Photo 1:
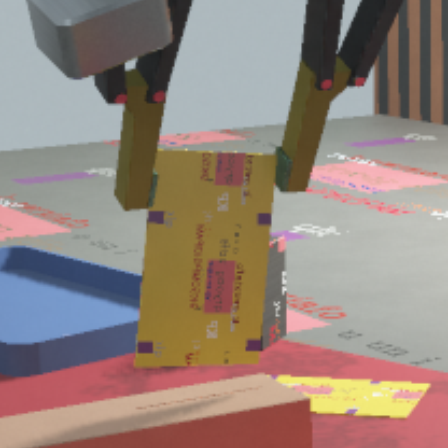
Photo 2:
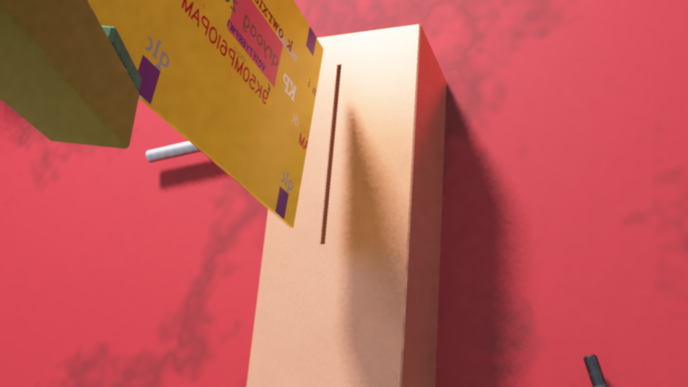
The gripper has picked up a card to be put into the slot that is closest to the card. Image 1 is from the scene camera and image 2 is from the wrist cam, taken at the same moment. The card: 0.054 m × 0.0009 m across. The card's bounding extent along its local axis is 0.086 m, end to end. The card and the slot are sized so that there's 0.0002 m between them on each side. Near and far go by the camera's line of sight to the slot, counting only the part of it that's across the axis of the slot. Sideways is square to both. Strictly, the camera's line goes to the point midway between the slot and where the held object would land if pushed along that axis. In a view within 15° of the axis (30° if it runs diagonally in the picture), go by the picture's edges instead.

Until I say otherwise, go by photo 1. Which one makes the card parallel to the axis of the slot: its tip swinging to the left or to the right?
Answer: Right

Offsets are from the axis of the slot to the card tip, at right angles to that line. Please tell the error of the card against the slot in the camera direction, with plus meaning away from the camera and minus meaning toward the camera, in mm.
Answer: +1.1 mm

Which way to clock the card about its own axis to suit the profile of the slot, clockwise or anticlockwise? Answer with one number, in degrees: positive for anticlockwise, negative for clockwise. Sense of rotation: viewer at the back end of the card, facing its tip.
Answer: 0

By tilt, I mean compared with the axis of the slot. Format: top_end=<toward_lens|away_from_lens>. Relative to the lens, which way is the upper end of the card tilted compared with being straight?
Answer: top_end=away_from_lens

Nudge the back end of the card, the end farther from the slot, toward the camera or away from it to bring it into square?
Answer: Toward the camera
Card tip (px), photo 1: [197, 365]
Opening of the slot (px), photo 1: [199, 397]
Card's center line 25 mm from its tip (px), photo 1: [203, 303]
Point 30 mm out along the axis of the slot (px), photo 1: [197, 324]
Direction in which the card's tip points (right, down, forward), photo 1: [-0.09, 0.99, 0.05]
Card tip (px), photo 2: [308, 132]
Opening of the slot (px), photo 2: [331, 150]
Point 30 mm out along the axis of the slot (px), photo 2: [283, 105]
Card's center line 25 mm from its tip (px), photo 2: [264, 79]
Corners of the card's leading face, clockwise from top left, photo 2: [320, 53], [323, 53], [294, 222], [291, 222]
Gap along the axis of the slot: 13.0 mm
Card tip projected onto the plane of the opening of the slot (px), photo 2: [327, 150]
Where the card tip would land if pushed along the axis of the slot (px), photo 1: [198, 396]
